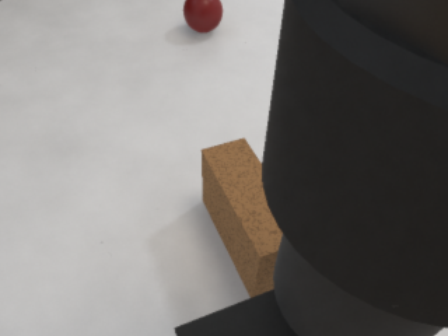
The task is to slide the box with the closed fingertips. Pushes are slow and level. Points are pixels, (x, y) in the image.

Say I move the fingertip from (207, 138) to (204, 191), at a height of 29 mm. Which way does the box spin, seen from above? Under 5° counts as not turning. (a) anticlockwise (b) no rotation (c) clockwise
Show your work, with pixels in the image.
In the image, it goes mostly down.
The center of mass is at (248, 216). Projected to the push's height, it's at (248, 210).
The push's line passes left of the center of mass.
Pushing down, left of the center of mass, turns it counterclockwise.
Answer: a
